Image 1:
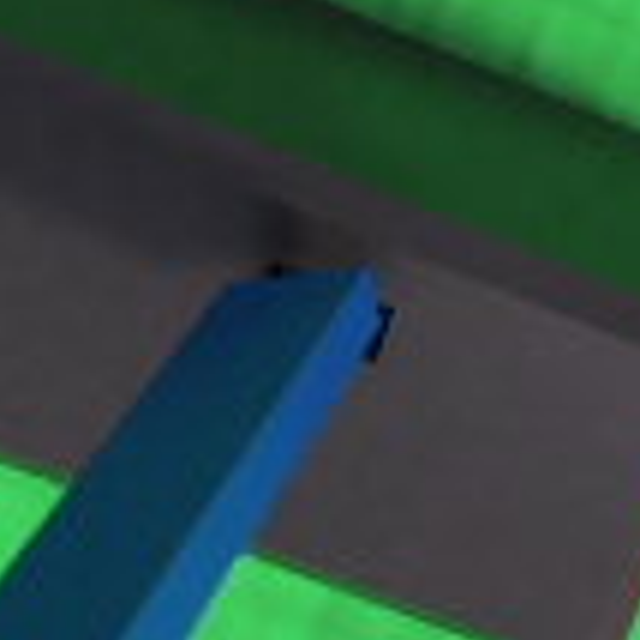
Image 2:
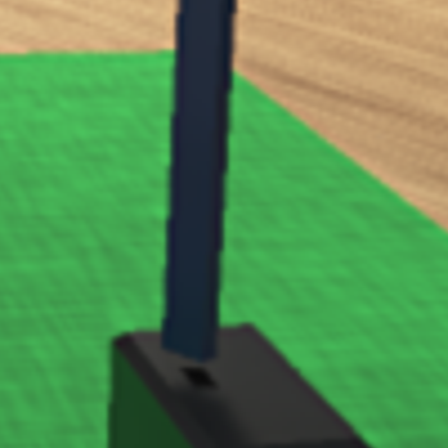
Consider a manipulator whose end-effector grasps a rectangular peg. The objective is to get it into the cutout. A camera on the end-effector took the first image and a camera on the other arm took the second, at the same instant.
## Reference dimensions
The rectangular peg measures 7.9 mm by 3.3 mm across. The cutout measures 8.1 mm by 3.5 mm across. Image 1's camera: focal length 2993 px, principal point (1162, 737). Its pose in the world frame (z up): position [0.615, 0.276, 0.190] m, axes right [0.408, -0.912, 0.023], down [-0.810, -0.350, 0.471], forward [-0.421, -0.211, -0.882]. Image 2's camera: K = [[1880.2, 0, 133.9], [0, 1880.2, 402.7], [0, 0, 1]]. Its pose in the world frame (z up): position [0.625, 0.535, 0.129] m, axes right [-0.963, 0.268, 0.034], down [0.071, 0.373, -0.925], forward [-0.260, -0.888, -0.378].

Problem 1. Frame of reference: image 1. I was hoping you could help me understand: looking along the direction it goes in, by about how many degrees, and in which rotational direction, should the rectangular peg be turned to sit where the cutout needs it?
31° clockwise
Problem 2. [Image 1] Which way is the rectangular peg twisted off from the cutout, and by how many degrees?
Counterclockwise, 31°
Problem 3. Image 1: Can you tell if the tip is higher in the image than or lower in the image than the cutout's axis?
Higher
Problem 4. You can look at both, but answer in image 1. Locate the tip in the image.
(304, 302)
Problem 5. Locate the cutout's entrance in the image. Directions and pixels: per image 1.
(316, 309)
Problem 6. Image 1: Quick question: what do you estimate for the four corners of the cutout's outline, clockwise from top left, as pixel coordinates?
(255, 253), (395, 309), (376, 364), (237, 309)
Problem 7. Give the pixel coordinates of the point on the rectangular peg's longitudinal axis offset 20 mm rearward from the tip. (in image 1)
(207, 442)
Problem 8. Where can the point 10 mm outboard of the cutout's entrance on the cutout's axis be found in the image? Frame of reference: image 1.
(274, 374)
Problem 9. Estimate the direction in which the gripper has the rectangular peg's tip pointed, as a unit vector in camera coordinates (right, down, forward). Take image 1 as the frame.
[-0.02, -0.47, 0.88]
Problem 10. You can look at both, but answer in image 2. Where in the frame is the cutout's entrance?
(199, 377)
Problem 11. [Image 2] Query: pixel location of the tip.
(188, 353)
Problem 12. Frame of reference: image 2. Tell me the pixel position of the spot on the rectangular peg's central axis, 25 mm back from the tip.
(197, 186)
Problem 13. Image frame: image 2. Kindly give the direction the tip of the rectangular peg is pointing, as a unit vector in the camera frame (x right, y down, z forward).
[-0.04, 0.92, 0.38]
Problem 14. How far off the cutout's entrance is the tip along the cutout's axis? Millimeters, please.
3.9 mm
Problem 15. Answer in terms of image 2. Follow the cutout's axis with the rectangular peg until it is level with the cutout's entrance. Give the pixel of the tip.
(187, 379)
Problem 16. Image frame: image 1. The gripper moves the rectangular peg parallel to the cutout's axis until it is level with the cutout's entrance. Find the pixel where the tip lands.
(320, 277)
